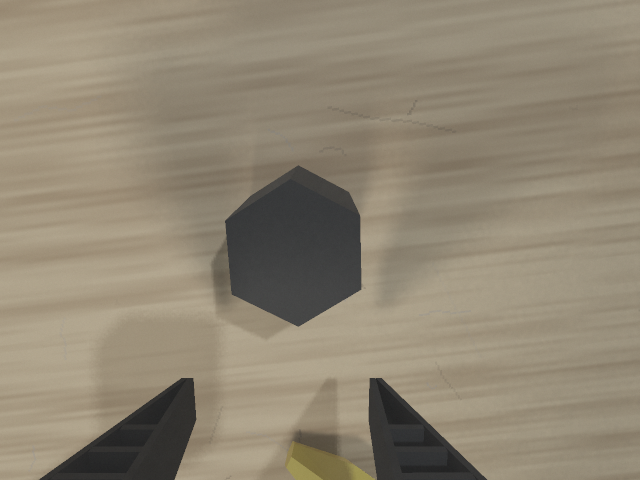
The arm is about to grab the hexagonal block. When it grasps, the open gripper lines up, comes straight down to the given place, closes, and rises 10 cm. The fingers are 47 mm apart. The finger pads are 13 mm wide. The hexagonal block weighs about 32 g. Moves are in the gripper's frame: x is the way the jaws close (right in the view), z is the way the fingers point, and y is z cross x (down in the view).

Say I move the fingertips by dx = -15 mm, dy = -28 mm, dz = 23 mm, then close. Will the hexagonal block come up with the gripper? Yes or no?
No
